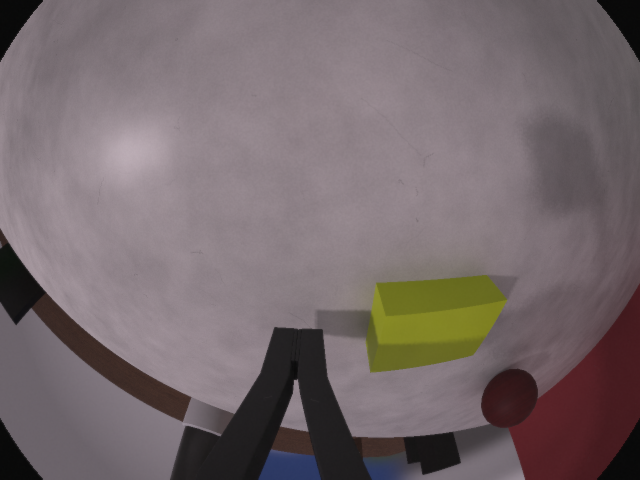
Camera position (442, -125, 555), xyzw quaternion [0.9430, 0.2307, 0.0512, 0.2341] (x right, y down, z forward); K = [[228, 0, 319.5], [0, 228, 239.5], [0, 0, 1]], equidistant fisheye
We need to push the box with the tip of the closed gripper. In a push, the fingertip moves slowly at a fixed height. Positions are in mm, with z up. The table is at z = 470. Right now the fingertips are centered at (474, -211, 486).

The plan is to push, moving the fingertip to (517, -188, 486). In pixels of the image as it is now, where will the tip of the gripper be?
(396, 336)

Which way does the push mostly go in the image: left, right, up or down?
right

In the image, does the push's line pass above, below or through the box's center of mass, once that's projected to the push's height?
Through it

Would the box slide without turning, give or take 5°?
Yes.
